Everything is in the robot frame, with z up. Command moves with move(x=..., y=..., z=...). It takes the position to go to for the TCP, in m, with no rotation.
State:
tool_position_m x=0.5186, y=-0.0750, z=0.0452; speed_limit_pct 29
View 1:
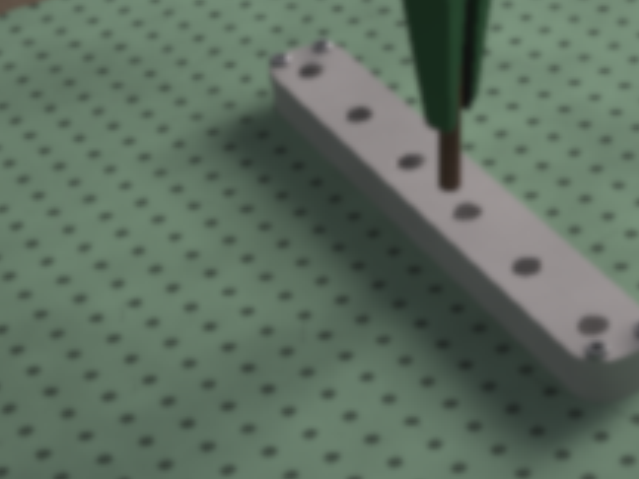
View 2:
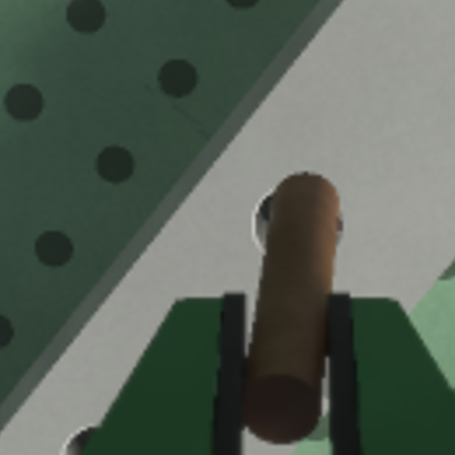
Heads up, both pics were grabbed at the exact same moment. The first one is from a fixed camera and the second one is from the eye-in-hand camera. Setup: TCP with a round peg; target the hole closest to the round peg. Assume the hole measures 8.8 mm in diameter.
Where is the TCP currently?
x=0.5186, y=-0.0750, z=0.0452

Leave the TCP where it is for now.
move(x=0.5186, y=-0.0750, z=0.0452)
